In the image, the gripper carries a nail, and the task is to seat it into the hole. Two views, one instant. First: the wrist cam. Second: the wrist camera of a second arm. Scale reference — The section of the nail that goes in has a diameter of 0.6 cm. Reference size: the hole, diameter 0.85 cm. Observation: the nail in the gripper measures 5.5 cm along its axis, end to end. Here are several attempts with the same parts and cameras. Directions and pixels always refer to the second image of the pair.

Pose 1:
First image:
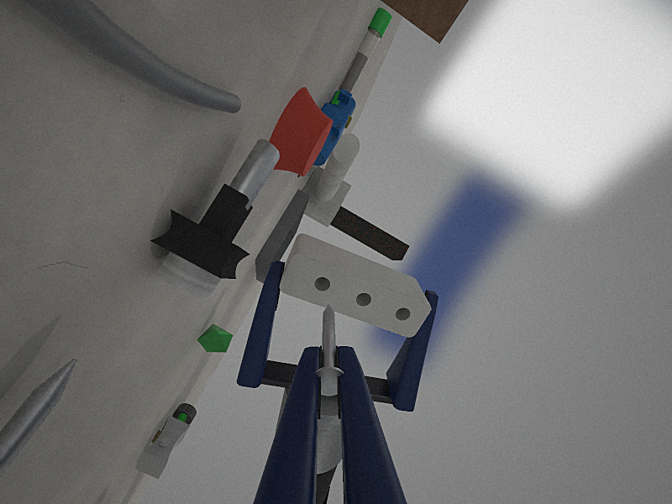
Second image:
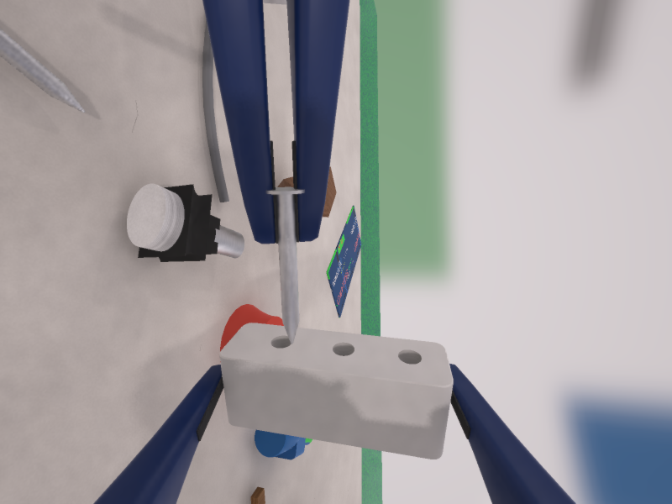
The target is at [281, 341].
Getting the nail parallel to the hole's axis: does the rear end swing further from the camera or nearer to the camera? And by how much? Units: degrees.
nearer, 2 deg
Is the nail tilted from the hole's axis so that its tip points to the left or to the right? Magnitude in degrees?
0 deg
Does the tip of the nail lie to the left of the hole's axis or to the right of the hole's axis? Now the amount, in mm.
right, 3.8 mm
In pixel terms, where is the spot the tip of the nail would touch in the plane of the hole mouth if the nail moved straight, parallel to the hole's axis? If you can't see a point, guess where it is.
[292, 355]
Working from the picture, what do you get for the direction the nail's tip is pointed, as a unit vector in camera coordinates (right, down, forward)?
[0.00, 0.96, 0.29]

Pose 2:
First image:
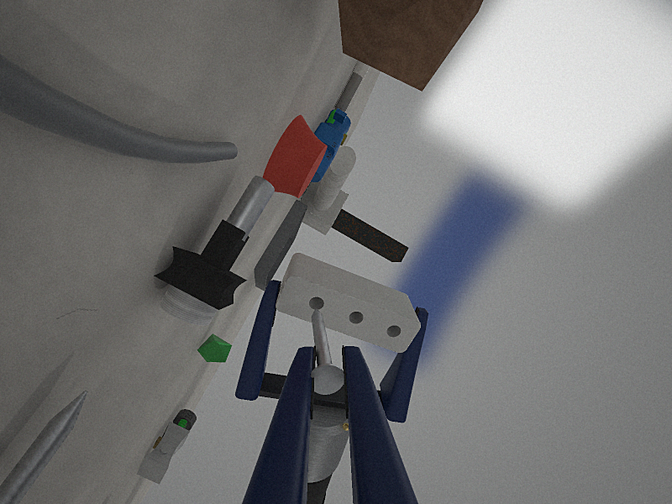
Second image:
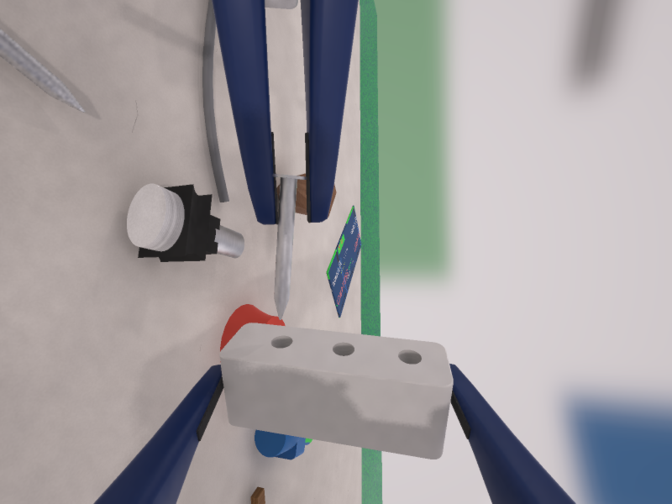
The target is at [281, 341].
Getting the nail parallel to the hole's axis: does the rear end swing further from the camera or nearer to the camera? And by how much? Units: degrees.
nearer, 5 deg
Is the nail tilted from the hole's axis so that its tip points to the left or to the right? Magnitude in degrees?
left, 6 deg
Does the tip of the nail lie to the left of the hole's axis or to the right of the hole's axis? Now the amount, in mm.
left, 0.1 mm
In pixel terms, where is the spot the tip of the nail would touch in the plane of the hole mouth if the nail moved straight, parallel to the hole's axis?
[281, 338]
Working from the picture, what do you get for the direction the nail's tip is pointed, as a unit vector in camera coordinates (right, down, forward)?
[-0.09, 0.97, 0.21]

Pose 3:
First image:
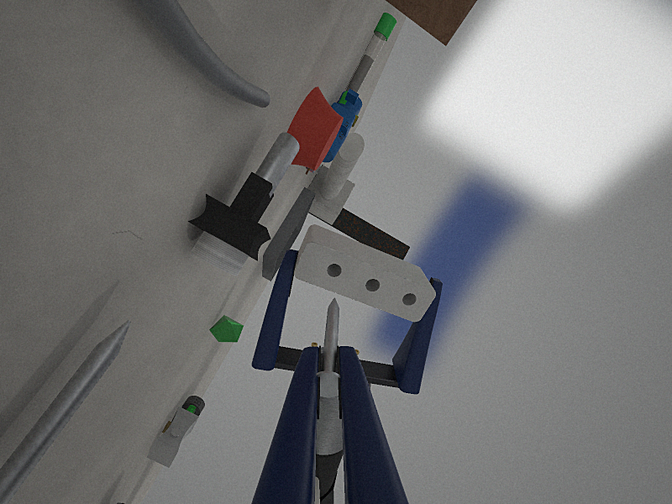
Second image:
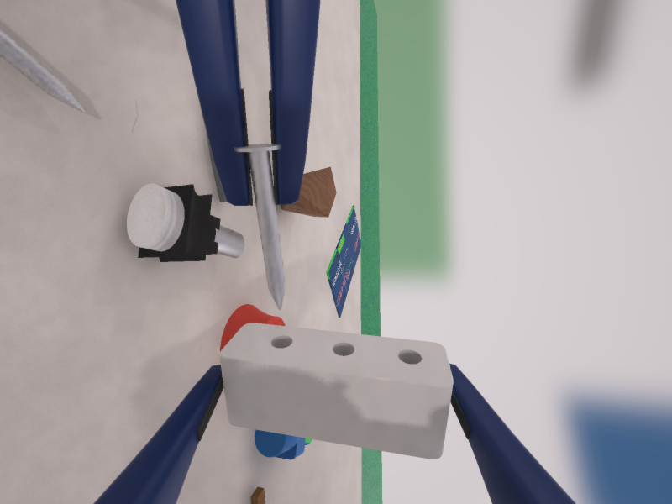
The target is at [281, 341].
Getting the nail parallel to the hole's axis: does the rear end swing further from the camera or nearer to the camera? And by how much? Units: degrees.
further, 5 deg
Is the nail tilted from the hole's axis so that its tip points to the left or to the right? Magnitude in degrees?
right, 4 deg
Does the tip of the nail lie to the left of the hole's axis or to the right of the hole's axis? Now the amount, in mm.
0.0 mm
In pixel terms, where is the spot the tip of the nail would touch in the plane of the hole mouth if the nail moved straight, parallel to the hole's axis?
[282, 353]
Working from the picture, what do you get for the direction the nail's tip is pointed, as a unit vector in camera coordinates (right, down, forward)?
[0.04, 0.91, 0.40]

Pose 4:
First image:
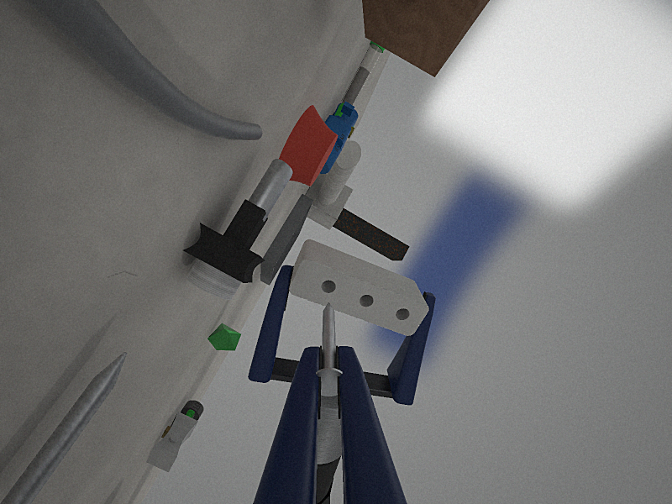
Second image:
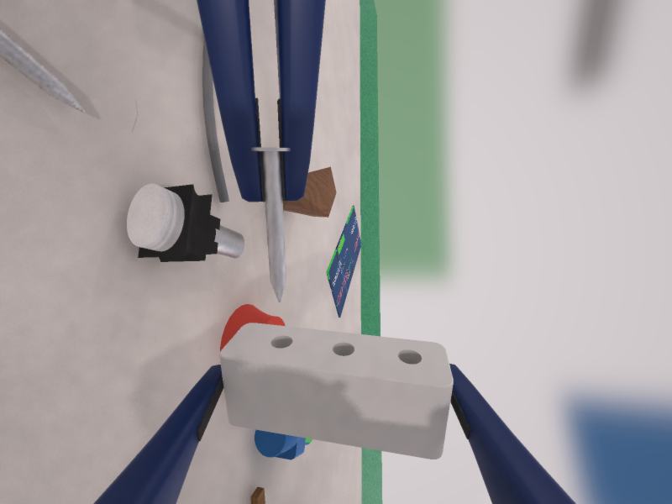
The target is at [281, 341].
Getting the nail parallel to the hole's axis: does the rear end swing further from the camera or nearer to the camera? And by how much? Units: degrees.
0 deg
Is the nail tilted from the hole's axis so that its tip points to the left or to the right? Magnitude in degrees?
0 deg
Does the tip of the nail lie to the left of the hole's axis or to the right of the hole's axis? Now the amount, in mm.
0.0 mm
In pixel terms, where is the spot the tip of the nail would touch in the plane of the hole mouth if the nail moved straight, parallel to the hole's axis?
[281, 341]
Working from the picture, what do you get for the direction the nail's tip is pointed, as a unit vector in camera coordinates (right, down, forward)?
[-0.01, 0.95, 0.32]

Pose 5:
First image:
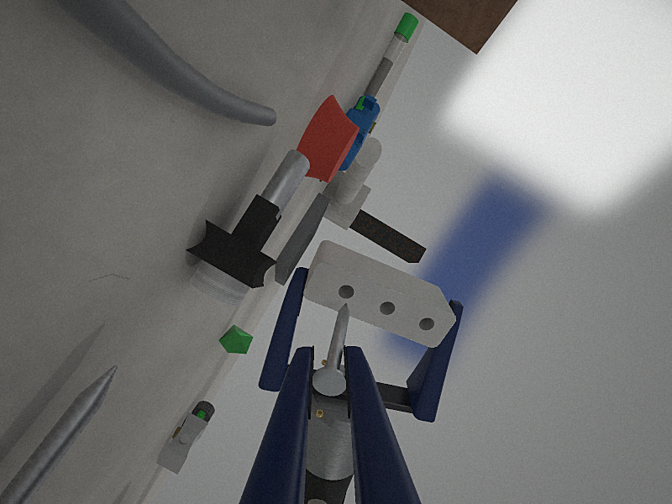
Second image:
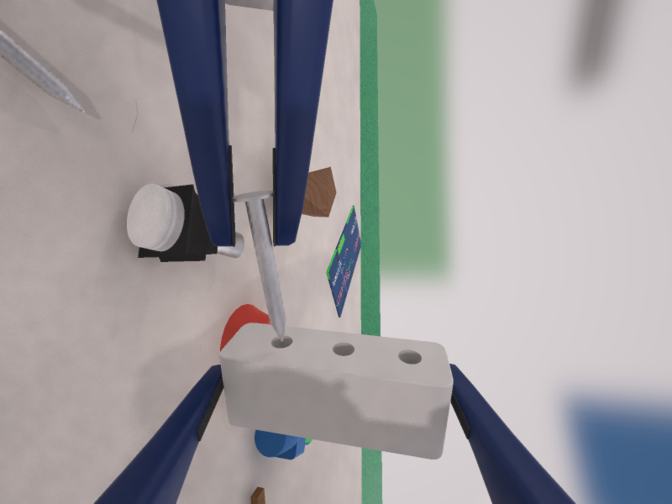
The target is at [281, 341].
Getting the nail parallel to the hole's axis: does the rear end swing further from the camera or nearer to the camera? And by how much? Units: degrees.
0 deg
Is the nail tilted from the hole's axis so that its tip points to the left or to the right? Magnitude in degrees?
right, 7 deg
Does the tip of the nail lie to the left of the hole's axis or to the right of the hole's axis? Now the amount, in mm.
right, 0.2 mm
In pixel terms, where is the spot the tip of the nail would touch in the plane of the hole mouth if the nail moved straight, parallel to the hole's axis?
[282, 349]
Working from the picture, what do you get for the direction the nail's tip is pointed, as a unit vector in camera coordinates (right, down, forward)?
[0.11, 0.94, 0.33]

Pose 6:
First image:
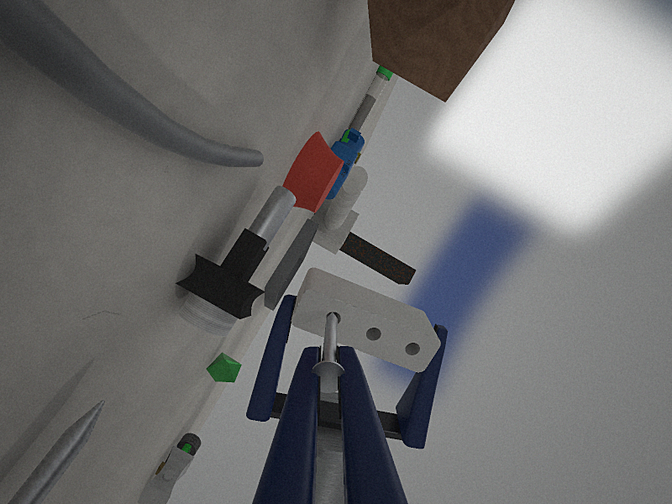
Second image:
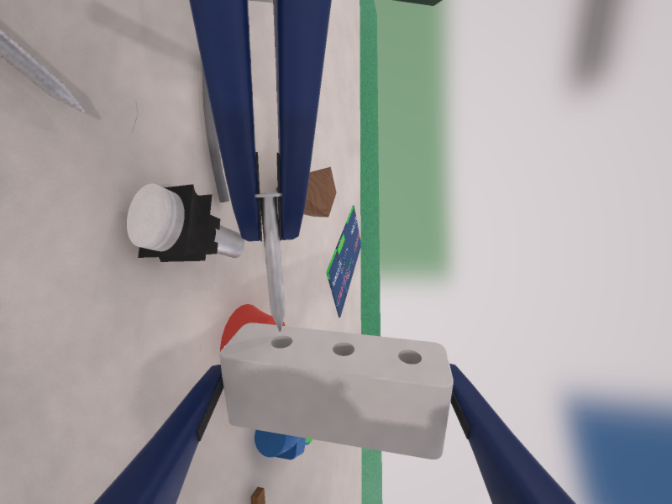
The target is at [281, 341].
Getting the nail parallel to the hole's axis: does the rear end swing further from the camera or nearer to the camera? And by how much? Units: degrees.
nearer, 5 deg
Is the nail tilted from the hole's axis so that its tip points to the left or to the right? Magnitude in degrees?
right, 2 deg
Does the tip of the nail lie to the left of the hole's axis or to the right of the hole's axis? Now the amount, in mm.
left, 0.5 mm
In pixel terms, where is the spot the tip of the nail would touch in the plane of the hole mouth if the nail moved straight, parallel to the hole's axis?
[280, 335]
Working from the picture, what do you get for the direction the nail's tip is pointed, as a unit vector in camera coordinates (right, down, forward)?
[0.04, 0.97, 0.24]
